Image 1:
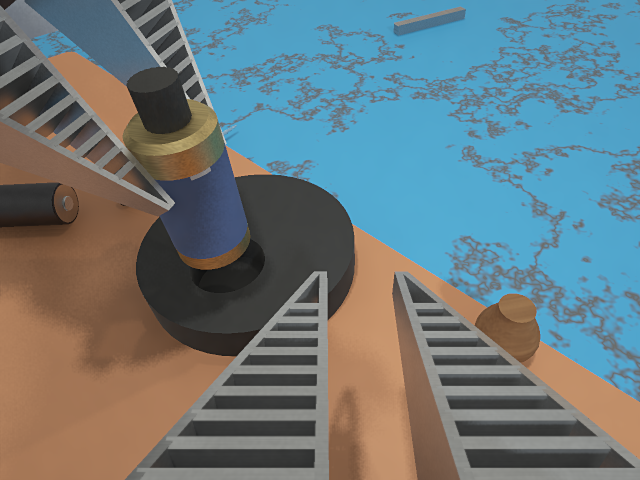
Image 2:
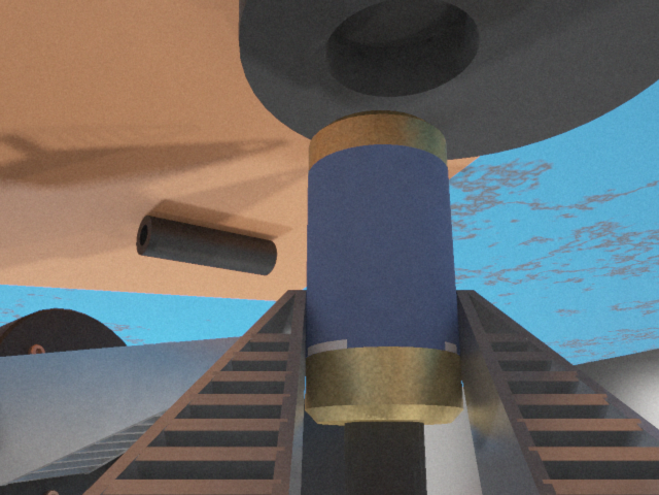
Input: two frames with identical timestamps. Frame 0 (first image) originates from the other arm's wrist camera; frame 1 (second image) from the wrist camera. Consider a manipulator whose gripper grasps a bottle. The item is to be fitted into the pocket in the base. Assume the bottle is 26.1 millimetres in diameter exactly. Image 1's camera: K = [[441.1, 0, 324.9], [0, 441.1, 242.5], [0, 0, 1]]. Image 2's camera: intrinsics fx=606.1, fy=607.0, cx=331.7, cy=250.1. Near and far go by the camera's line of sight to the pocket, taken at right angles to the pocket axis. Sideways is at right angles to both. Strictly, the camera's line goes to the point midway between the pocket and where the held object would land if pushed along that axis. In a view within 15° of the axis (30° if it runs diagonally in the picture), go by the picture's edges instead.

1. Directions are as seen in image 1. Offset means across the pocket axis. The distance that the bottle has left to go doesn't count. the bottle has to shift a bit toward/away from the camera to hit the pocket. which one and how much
away, 6.3 mm

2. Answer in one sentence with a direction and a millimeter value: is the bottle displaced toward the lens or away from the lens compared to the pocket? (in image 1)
It is displaced 6.3 mm toward the lens.

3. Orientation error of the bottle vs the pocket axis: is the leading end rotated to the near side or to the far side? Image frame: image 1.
far side

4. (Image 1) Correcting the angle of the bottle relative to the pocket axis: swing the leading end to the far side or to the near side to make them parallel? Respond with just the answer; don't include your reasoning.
near side

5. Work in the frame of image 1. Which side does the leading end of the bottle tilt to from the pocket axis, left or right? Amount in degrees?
right, 1 deg

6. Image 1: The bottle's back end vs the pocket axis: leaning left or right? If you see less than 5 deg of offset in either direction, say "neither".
neither

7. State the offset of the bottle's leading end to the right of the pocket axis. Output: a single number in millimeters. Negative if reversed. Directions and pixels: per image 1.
-2.0
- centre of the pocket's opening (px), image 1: (227, 263)
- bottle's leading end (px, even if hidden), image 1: (215, 244)
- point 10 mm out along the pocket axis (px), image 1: (221, 245)
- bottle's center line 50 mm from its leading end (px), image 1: (170, 126)
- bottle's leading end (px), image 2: (376, 140)
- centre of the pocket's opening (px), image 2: (401, 53)
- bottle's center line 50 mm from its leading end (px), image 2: (383, 410)
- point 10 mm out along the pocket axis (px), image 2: (405, 97)
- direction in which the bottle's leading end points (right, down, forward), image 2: [0.00, -0.95, 0.32]
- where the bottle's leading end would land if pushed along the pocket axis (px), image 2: (370, 63)
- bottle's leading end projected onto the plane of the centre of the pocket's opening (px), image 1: (226, 275)

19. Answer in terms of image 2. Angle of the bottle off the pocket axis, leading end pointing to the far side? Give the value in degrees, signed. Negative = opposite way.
0

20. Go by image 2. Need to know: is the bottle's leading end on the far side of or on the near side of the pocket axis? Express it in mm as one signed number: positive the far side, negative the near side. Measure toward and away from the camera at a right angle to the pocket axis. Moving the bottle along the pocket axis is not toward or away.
+2.1

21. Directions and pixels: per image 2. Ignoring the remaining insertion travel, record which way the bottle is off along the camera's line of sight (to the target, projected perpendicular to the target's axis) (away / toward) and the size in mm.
Away, 2.1 mm

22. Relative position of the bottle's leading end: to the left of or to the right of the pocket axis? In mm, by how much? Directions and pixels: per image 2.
left, 6.2 mm

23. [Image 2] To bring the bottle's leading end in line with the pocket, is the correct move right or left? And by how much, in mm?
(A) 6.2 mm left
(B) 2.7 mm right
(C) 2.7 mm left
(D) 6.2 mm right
D
